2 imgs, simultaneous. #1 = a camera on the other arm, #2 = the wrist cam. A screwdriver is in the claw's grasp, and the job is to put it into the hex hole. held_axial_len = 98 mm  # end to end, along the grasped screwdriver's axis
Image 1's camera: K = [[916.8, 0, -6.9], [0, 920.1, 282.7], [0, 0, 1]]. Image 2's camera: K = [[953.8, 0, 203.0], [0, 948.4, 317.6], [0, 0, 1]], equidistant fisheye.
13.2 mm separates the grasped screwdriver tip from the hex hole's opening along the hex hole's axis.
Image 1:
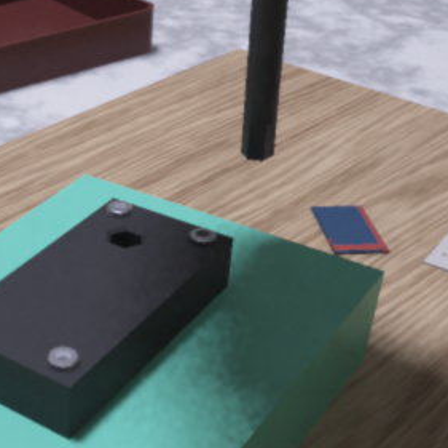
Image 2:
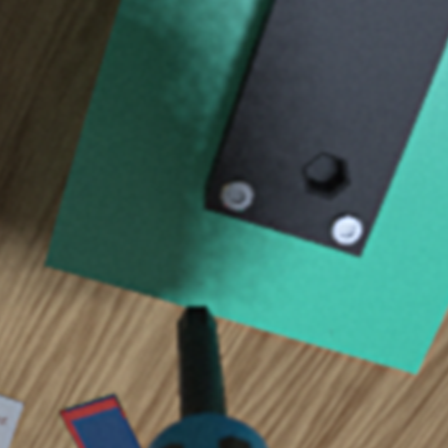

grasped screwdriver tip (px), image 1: (257, 155)
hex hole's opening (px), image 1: (125, 236)
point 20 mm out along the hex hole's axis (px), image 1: (129, 163)
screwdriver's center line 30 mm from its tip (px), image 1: (266, 38)
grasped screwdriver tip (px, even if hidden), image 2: (196, 320)
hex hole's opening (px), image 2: (326, 176)
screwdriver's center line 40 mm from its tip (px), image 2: (204, 425)
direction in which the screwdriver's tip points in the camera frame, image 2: [-0.04, -0.42, 0.90]
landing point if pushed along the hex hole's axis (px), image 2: (197, 293)
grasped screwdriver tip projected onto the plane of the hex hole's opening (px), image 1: (251, 201)

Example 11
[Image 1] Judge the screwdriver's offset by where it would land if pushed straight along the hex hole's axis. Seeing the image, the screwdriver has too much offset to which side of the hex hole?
The right

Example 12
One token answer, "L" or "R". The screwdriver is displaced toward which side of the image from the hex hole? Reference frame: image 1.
R

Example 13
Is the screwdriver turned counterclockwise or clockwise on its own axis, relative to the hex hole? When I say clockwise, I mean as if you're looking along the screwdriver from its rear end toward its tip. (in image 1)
counterclockwise

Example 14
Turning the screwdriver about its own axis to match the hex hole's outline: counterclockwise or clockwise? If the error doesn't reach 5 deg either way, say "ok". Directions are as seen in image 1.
clockwise

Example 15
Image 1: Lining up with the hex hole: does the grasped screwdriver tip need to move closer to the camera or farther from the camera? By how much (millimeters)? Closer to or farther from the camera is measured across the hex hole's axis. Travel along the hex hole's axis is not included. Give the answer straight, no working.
closer, 21.7 mm

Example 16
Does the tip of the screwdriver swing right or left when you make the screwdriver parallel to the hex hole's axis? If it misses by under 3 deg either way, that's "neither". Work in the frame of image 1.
neither

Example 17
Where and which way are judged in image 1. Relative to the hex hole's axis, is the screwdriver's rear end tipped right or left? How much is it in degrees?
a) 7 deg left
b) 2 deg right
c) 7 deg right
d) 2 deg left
d
